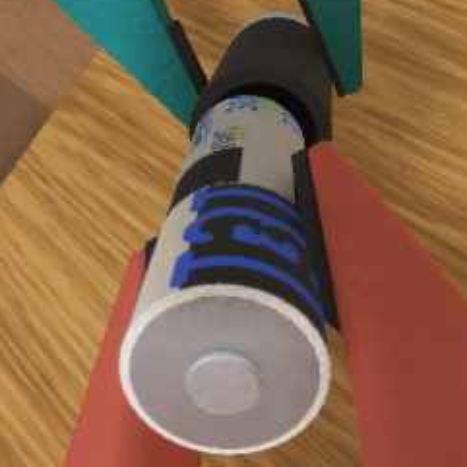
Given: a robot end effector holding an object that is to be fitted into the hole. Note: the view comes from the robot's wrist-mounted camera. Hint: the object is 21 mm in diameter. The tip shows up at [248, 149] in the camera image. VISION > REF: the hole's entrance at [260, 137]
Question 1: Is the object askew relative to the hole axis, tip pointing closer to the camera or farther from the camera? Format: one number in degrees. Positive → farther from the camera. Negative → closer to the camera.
4
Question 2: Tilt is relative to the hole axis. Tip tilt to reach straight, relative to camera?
4° toward the camera.
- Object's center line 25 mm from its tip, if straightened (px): [231, 208]
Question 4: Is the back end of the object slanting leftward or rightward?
It slants rightward.
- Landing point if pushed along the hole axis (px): [250, 143]
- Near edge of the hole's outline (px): [274, 84]
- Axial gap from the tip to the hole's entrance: 3.3 mm
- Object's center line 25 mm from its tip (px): [242, 201]
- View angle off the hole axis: 21 degrees
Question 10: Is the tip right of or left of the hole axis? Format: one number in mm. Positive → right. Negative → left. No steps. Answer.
-1.6
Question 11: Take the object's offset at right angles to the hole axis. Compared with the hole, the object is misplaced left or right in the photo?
Left
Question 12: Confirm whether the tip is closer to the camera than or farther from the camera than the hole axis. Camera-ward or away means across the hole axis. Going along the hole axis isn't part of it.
Farther
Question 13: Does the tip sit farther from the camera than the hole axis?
Yes
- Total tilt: 5 degrees
